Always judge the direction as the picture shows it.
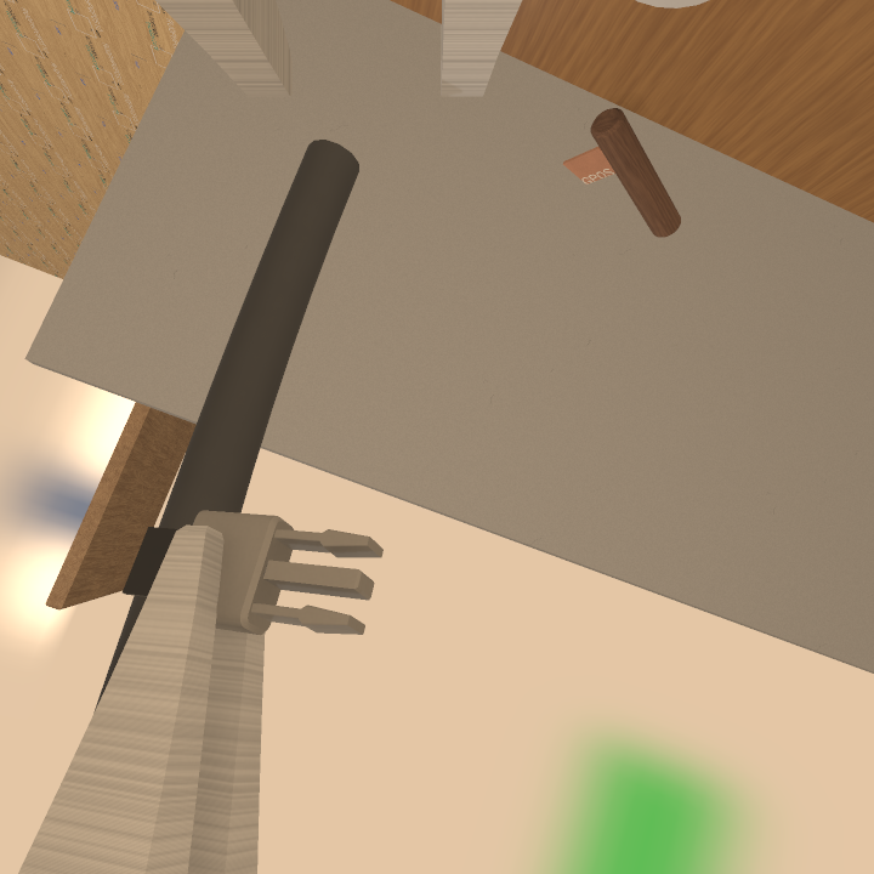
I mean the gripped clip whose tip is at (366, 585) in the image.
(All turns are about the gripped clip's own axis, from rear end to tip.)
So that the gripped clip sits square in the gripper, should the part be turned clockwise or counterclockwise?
Counterclockwise
